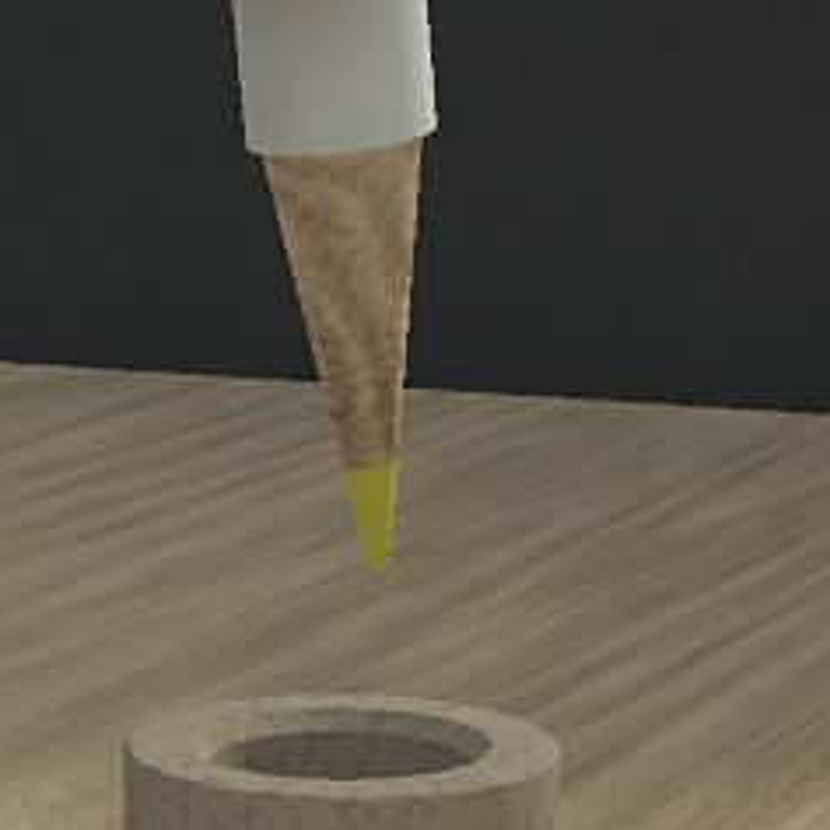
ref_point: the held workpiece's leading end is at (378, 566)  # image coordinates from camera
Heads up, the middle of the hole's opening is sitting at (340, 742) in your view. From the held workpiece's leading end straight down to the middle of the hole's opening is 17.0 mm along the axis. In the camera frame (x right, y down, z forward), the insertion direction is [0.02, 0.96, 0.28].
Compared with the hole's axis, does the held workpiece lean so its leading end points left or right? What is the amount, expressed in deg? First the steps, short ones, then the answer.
Leading end at (378, 566)
50 mm back along its center line: (330, 17)
If it were straight, that would be at (388, 8)
The difference has a component of 57.2 px left
At about 11.47 px/mm, that's 57.2 / 11.47 = 5.0 mm
Its upper end leans asin(5.0 / 50) = 6° that way, so its leading end points right
Answer: right, 6 deg
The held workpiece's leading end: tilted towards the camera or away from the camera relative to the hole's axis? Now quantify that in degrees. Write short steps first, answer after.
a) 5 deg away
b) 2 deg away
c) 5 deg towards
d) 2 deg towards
If it were straight, the held workpiece would be seen about 79° from end-on
It's seen about 74° from end-on
Its upper end leans 79 - 74 = 5° towards the camera, so its leading end points away from the camera
Answer: a
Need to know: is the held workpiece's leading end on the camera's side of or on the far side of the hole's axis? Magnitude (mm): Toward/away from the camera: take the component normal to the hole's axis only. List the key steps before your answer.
Leading end at (378, 566), hole at (340, 742)
Gap along the axis ≈ 17.0 mm
Pushed straight in, it lands at (376, 745)
Its miss has a component of 2.1 px towards the camera
Scale that way ≈ 2.56 px/mm
Offset = 2.1 / 2.56 = 0.8 mm
Answer: camera's side, 0.8 mm
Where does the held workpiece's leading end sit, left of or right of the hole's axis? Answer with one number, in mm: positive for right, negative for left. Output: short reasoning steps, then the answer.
Leading end at (378, 566), hole at (340, 742)
Gap along the axis ≈ 17.0 mm
Pushed straight in, it lands at (376, 745)
Its miss has a component of 35.5 px right
Scale that way ≈ 10.77 px/mm
Offset = 35.5 / 10.77 = 3.3 mm
Answer: +3.3
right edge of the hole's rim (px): (473, 743)
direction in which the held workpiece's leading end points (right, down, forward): [0.13, 0.92, 0.36]
